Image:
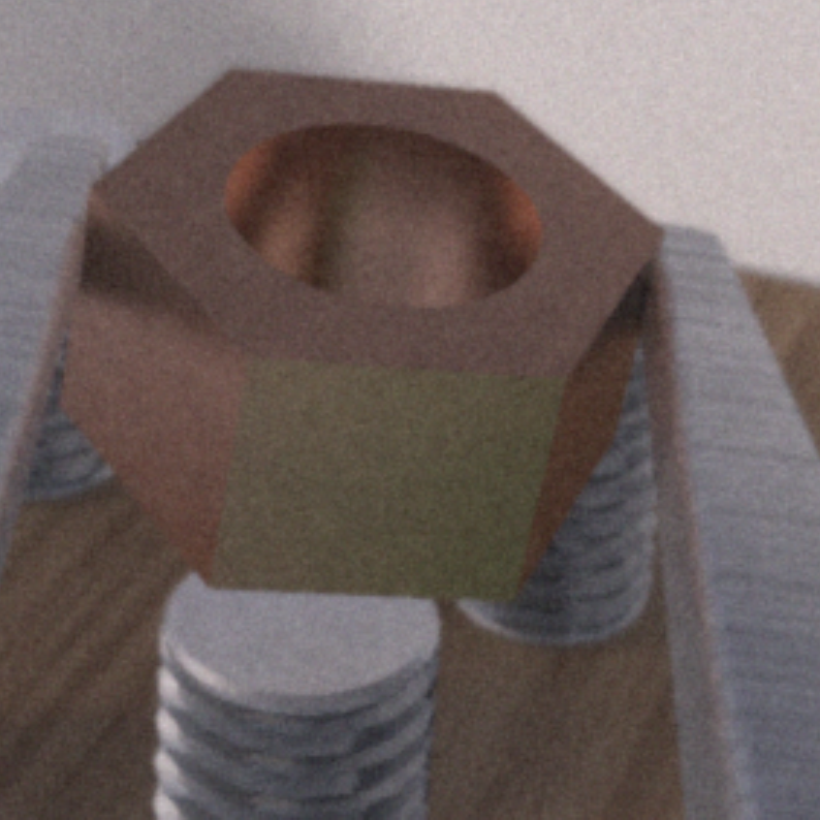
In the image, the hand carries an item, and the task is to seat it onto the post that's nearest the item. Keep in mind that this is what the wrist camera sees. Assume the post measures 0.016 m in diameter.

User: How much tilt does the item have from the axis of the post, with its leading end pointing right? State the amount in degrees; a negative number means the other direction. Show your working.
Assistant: Leading end at x=343, y=426
10 mm back along its center line: x=373, y=269
If it were straight, that would be at x=353, y=253
The difference has a component of 20.9 px right
At about 19.49 px/mm, that's 20.9 / 19.49 = 1.1 mm
Its tail end leans asin(1.1 / 10) = 6° that way, so its leading end points left
=> -6
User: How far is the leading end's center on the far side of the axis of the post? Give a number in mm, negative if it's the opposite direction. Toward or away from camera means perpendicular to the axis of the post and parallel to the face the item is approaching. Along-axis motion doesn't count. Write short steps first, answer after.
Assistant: Leading end at x=343, y=426, post at x=302, y=613
Gap along the axis ≈ 14.0 mm
Pushed straight on, it lands at x=329, y=659
Its miss has a component of 45.2 px closer to the camera
Scale that way ≈ 10.95 px/mm
Offset = 45.2 / 10.95 = 4.1 mm
=> -4.1
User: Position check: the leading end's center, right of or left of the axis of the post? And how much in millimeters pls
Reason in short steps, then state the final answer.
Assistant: Leading end at x=343, y=426, post at x=302, y=613
Gap along the axis ≈ 14.0 mm
Pushed straight on, it lands at x=329, y=659
Its miss has a component of 29.3 px right
Scale that way ≈ 18.23 px/mm
Offset = 29.3 / 18.23 = 1.6 mm
=> 1.6 mm right
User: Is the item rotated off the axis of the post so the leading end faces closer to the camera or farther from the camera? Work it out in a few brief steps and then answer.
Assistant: Leading end at x=343, y=426
10 mm back along its center line: x=373, y=269
If it were straight, that would be at x=353, y=253
The difference has a component of 12.4 px closer to the camera
At about 8.75 px/mm, that's 12.4 / 8.75 = 1.4 mm
Its tail end leans asin(1.4 / 10) = 8° that way, so its leading end points farther from the camera
=> farther
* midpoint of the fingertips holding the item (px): x=376, y=209
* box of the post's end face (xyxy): [172, 540, 432, 694]
